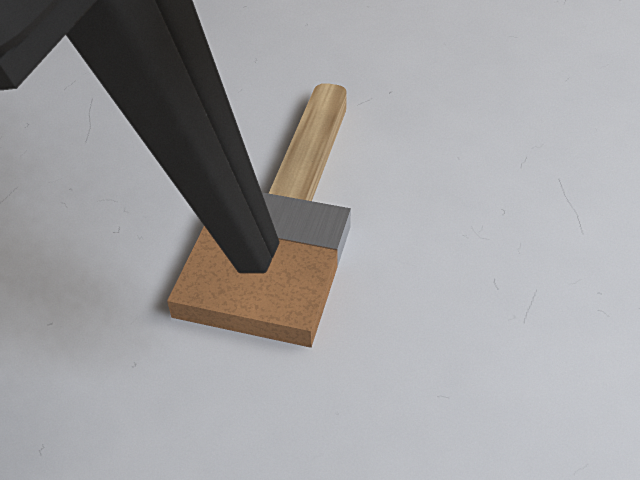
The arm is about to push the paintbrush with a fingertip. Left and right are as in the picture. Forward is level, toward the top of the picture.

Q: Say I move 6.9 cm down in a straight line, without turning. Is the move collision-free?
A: Yes
